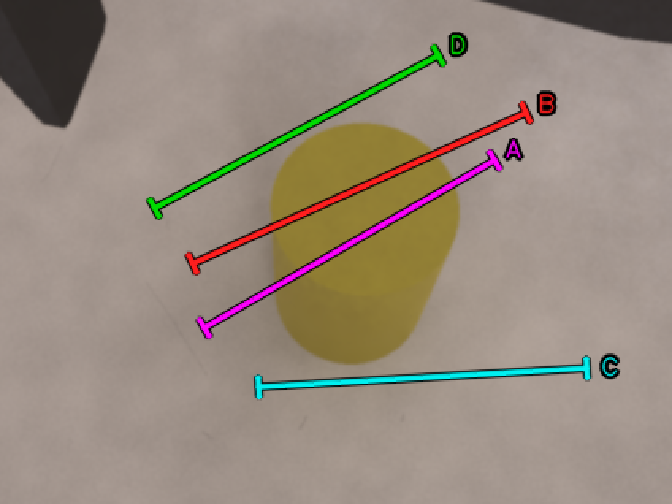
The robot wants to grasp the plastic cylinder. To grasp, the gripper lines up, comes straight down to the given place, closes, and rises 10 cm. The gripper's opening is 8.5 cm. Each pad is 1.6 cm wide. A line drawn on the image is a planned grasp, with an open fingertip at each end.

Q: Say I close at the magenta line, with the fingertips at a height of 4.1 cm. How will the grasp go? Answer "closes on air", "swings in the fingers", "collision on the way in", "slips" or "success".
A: success
